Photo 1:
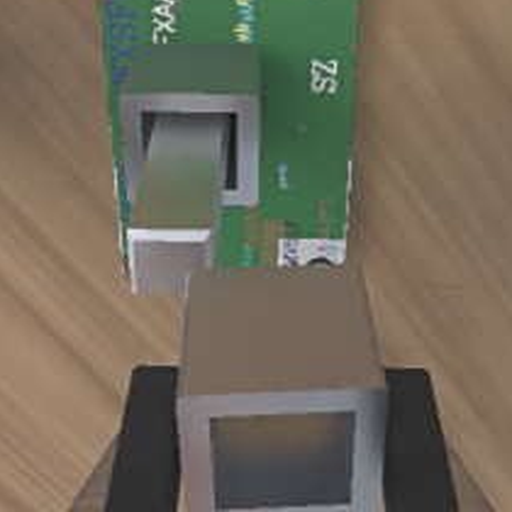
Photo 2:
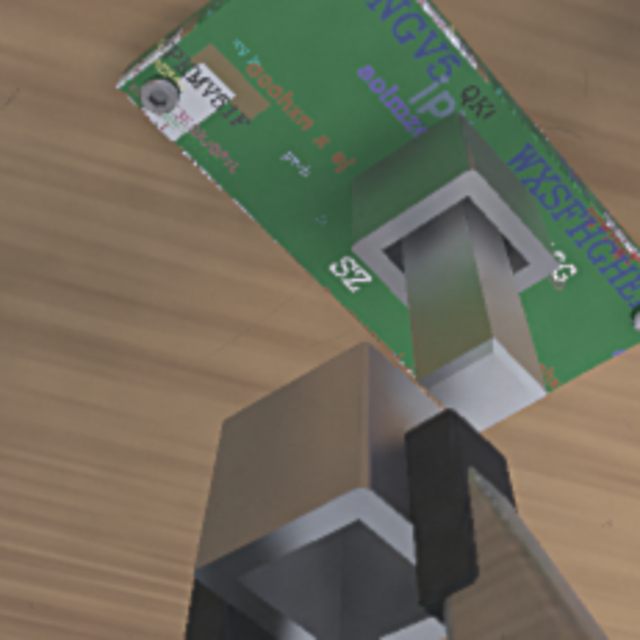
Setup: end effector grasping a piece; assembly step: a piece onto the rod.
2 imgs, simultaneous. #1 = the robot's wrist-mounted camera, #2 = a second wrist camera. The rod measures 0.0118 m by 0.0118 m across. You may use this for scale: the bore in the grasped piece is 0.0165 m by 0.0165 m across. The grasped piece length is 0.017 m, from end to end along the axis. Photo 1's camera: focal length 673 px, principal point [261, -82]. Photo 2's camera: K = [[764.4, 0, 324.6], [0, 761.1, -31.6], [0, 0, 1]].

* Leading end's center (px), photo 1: [275, 328]
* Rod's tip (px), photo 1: [169, 268]
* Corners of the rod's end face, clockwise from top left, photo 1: [132, 240], [203, 241], [205, 294], [136, 293]
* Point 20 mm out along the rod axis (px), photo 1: [143, 416]
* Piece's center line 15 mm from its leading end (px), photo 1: [281, 443]
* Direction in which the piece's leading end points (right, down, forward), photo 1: [-0.03, -0.35, 0.94]
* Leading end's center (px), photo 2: [352, 435]
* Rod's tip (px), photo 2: [483, 394]
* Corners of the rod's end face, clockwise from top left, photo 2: [427, 389], [492, 352], [539, 399], [474, 434]
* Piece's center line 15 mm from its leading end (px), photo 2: [349, 569]
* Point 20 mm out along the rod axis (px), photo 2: [517, 567]
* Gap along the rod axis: 3 mm
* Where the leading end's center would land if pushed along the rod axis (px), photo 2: [352, 413]
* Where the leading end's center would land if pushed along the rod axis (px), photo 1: [275, 309]

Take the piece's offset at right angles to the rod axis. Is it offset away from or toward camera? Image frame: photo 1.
Away

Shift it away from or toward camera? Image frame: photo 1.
Toward

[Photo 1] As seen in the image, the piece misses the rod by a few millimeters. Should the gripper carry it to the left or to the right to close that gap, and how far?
To the left, 16 mm

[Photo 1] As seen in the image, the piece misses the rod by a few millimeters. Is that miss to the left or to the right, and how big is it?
To the right, 16 mm

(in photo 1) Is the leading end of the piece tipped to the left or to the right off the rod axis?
Left
